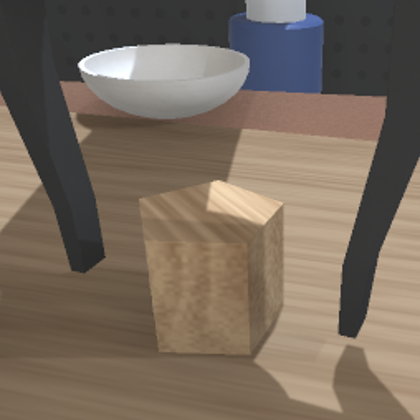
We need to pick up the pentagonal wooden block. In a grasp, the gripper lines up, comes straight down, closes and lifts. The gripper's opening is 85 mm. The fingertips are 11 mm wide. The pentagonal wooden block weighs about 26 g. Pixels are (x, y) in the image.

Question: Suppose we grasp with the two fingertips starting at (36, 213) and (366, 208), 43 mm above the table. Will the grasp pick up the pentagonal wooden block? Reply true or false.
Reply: false
